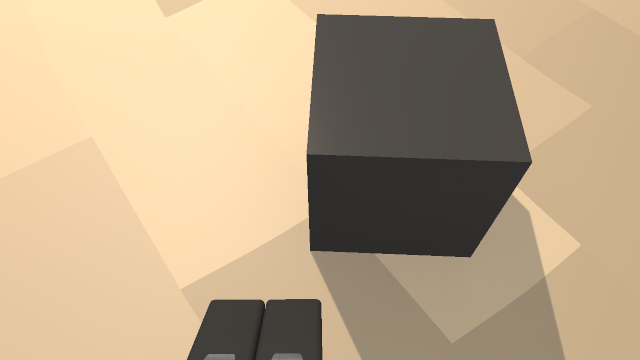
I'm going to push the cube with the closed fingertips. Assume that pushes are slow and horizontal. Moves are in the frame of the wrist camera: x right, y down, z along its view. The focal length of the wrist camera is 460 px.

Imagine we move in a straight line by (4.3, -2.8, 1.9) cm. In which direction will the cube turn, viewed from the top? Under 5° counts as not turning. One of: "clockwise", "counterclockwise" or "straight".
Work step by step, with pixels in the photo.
The push goes from (266, 315) to (459, 172).
In the photo, it goes mostly right.
The center of mass is at (397, 141). Projected to the push's height, it's at (399, 129).
The push's line passes below the center of mass.
Pushing right, below the center of mass, turns it counterclockwise.
Answer: counterclockwise
